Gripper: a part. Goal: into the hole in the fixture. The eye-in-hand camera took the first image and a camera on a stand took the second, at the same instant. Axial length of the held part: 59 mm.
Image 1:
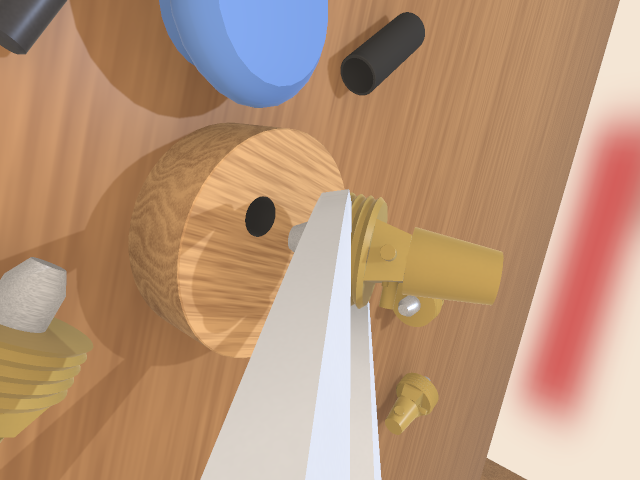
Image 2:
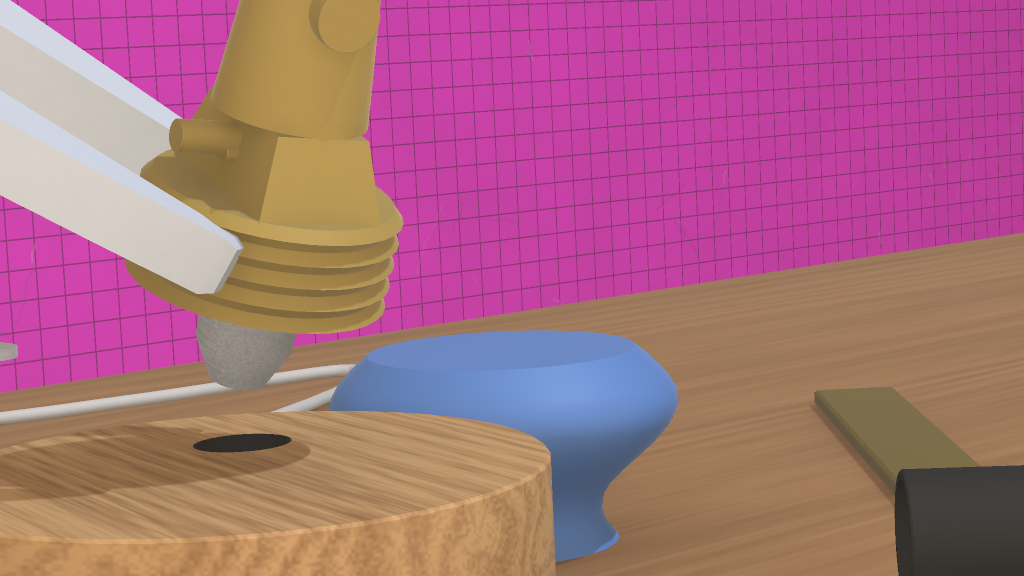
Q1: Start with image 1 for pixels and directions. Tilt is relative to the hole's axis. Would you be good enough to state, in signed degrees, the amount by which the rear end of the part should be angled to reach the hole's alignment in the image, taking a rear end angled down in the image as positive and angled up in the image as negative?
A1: +6°
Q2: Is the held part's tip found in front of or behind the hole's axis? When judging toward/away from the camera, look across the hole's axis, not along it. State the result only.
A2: Behind
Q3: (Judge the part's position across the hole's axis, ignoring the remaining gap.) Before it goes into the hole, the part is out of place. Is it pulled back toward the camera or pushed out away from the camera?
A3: Pushed out
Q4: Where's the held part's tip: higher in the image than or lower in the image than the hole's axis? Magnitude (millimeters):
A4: 3.2 mm lower
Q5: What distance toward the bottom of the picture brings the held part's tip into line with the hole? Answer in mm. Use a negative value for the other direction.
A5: -3.2
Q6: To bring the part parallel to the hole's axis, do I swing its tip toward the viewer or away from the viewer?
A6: Away
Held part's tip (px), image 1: [292, 237]
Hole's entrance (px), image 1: [261, 216]
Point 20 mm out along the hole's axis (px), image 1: [310, 231]
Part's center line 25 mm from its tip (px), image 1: [372, 253]
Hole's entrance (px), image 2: [242, 442]
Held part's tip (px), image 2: [237, 378]
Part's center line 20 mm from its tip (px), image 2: [266, 231]
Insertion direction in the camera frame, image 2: [0.04, 0.99, 0.12]
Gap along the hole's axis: 9.6 mm
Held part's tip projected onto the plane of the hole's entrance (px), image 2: [241, 452]
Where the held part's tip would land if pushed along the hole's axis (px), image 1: [270, 230]
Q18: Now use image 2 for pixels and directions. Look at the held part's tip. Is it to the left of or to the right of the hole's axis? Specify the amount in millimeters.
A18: 0.2 mm left
